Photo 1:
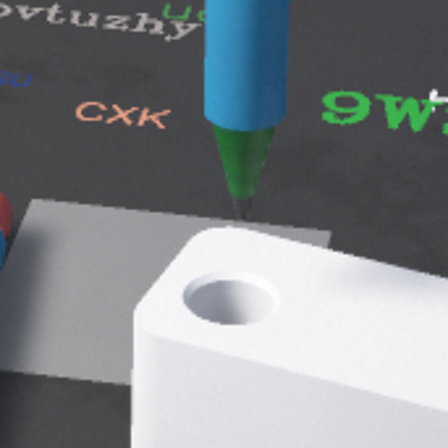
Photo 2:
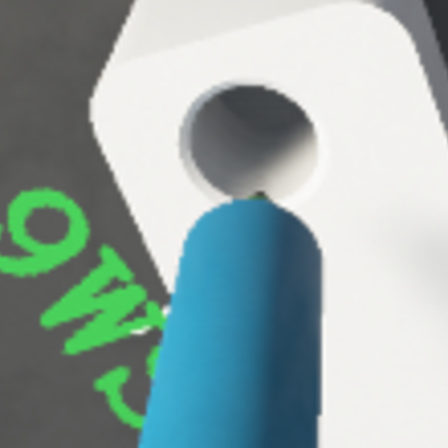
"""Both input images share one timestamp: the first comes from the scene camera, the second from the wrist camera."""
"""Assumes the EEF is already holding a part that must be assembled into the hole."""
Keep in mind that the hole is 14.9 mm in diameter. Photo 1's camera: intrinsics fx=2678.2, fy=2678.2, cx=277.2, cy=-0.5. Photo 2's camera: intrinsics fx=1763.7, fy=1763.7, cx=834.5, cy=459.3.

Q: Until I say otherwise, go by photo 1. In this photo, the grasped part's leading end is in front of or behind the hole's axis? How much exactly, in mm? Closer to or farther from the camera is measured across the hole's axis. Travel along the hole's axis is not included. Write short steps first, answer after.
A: Photo 1: leading end at (241, 219), hole at (231, 297)
Photo 2: leading end at (260, 197), hole at (254, 148)
Let g be the gap along the axis, d the offset away from photo 1's camera, and s the offset to the right in photo 1
s ≈ 1.2 mm
In photo 1 it looks 13.5 mm out along the axis: 0.84 g + 0.55 d = 13.5
In photo 2 it looks 5.1 mm out along the axis: 0.34 g - 0.74 d + 0.58 s = 5.1
Solving: g = 15.4 mm, d = 1.1 mm
Answer: behind, 1.1 mm
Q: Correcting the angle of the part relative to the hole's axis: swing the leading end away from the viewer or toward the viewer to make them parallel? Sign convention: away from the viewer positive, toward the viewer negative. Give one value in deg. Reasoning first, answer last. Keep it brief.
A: If it were straight, the part would be seen about 59° from end-on
It's seen about 61° from end-on
Its back end leans 61 - 59 = 2° away from the viewer, so its leading end points toward the viewer
Answer: 2
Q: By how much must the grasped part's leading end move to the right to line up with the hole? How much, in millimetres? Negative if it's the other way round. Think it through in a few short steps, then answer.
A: Leading end at (241, 219), hole at (231, 297)
Gap along the axis ≈ 15.4 mm
Pushed straight in, it lands at (238, 294)
Its miss has a component of 6.9 px to the right
Scale that way ≈ 5.74 px/mm
Offset = 6.9 / 5.74 = 1.2 mm
Answer: -1.2
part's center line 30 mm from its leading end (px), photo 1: (246, 62)
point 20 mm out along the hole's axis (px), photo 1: (235, 198)
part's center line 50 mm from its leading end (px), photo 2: (239, 383)
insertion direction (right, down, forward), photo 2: [-0.22, -0.48, 0.85]
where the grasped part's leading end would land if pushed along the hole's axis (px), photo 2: (268, 151)
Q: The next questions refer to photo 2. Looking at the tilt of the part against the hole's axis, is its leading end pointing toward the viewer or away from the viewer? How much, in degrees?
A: away, 2°
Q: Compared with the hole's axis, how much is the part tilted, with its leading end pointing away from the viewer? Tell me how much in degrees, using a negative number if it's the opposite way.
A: 2
